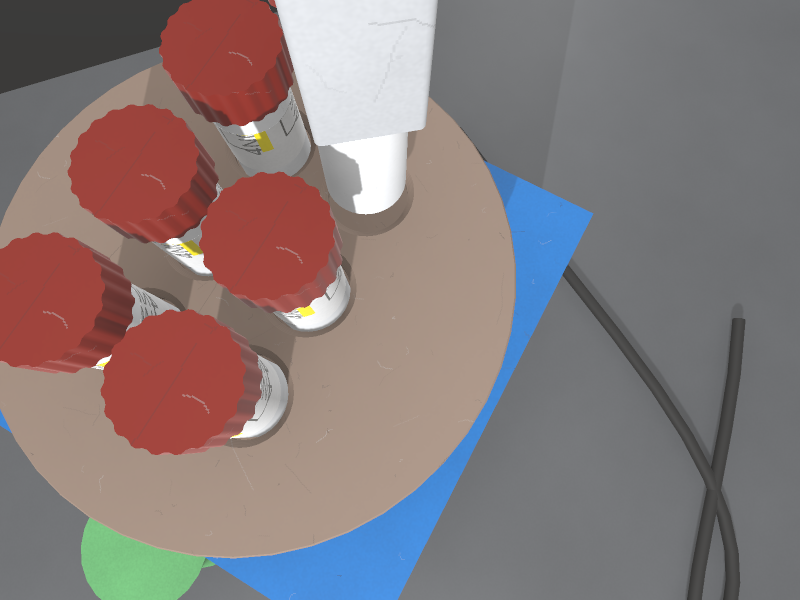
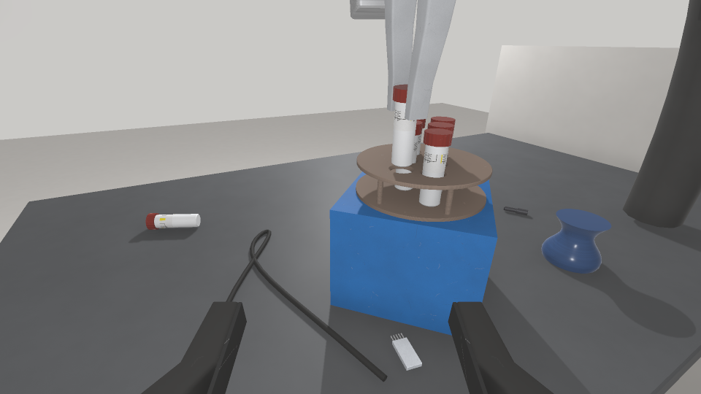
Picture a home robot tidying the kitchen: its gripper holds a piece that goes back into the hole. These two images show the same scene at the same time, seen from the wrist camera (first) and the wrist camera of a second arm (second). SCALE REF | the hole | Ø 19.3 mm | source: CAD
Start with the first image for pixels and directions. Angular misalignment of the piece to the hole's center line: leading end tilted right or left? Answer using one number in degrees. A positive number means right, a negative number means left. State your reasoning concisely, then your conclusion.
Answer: Leading end at (366, 180)
10 mm back along its center line: (364, 156)
If it were straight, that would be at (362, 159)
The difference has a component of 2.3 px right
At about 4.72 px/mm, that's 2.3 / 4.72 = 0.5 mm
Its top leans asin(0.5 / 10) = 3° that way, so its leading end points left
Answer: -3
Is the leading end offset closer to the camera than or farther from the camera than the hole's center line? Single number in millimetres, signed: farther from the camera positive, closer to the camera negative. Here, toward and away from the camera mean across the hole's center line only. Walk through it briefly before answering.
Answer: The first image: leading end at (366, 180), hole at (367, 192)
The second image: leading end at (401, 163), hole at (401, 168)
Let g be the gap along the axis, d the offset away from the first image's camera, and s the offset to the right in the first image
s ≈ 0.3 mm
In the first image it looks 2.6 mm out along the axis: 0.43 g + 0.9 d = 2.6
In the second image it looks 5.0 mm out along the axis: 0.94 g - 0.28 d - 0.17 s = 5.0
Solving: g = 5.5 mm, d = 0.3 mm
Answer: +0.3
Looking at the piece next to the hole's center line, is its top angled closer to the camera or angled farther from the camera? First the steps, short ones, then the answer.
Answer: If it were straight, the piece would be seen about 26° from end-on
It's seen about 30° from end-on
Its top leans 30 - 26 = 4° farther from the camera, so its leading end points closer to the camera
Answer: Farther
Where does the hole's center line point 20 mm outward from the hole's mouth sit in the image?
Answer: (359, 149)
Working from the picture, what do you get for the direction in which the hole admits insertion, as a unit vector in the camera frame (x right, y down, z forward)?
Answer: [0.02, 0.24, 0.97]
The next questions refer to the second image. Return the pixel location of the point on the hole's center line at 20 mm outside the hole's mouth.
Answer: (403, 146)
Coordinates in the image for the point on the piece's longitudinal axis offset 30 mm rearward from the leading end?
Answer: (404, 129)
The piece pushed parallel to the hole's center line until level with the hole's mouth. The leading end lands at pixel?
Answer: (401, 169)
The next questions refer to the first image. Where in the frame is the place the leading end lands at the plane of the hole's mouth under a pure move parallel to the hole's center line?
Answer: (368, 190)
